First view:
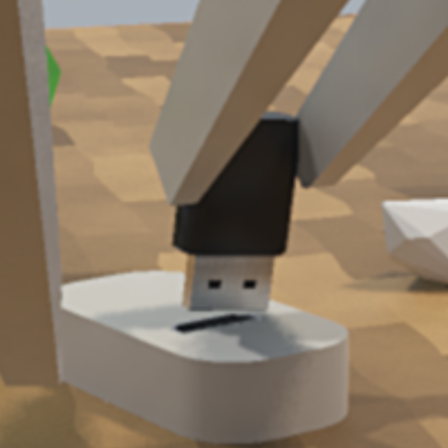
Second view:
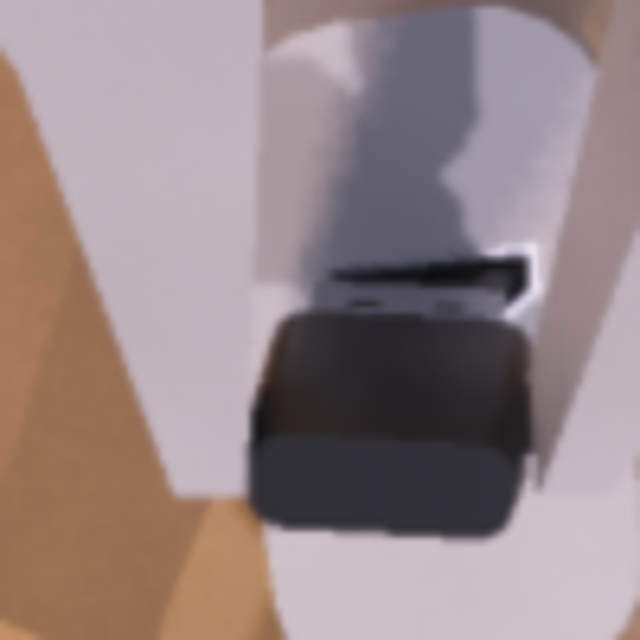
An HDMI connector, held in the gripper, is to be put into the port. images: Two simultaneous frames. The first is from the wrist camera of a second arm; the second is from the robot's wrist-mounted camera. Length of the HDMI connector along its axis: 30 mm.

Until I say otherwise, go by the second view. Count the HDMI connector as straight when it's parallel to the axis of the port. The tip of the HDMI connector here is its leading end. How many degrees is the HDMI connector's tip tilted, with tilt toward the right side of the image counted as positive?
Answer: 7°
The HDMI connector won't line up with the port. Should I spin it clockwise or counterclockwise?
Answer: Spin it 8° counterclockwise.
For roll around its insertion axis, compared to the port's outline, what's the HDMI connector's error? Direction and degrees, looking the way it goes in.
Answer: Clockwise 8°
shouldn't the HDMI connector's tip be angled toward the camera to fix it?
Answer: yes
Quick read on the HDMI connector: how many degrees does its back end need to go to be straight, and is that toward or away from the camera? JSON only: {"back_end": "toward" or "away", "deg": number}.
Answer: {"back_end": "away", "deg": 4}
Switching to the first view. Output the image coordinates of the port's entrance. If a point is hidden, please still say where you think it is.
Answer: [212, 322]
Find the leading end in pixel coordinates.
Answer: [222, 307]
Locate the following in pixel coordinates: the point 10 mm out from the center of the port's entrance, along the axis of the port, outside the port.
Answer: [211, 260]
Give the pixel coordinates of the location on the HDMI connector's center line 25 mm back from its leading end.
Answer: [241, 149]
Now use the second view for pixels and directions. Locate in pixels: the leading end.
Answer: [409, 313]
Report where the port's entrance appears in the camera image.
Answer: [436, 292]
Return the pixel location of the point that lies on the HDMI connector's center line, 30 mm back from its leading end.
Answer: [380, 485]
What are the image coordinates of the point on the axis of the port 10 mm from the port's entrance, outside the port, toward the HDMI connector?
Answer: [446, 348]
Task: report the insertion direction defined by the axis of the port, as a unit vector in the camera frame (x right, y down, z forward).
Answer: [0.00, -0.49, 0.87]
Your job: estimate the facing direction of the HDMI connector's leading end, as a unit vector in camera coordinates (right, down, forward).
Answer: [0.13, -0.46, 0.88]
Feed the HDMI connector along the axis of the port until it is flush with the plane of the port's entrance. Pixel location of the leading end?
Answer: [407, 302]
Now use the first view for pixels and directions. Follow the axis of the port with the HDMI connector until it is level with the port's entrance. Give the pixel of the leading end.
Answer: [222, 319]
